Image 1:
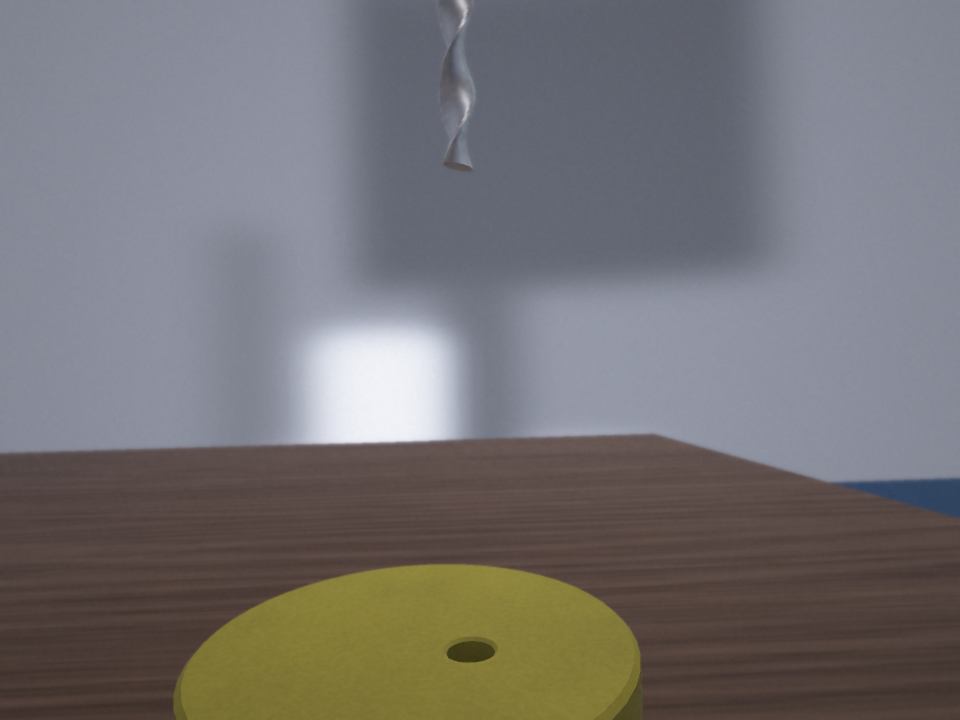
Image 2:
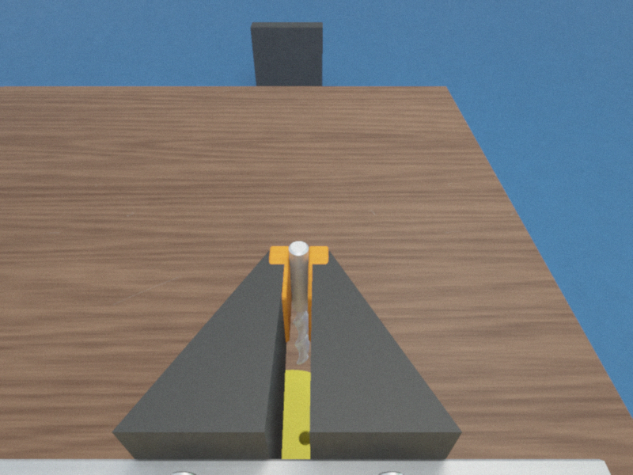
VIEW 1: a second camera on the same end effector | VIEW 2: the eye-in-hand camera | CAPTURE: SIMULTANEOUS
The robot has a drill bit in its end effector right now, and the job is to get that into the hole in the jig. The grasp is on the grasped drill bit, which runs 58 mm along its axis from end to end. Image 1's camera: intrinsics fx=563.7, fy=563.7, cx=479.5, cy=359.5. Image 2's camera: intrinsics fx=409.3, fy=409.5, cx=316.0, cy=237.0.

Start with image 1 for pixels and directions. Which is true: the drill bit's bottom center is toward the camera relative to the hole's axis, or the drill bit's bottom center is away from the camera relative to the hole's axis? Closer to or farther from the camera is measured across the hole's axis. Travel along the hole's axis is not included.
away
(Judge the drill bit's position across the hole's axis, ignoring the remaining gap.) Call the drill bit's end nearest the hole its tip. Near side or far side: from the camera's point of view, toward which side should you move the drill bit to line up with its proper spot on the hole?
Near side
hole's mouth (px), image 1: (470, 648)
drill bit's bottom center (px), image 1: (458, 166)
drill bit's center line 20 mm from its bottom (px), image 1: (455, 25)
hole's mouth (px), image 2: (305, 437)
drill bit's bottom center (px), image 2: (302, 359)
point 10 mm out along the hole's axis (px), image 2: (305, 429)
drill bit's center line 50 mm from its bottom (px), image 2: (299, 266)
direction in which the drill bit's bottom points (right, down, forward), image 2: [-0.01, 0.72, 0.69]
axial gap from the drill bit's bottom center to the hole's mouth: 64.0 mm
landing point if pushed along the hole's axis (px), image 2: (305, 430)
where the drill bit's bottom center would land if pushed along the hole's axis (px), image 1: (470, 637)
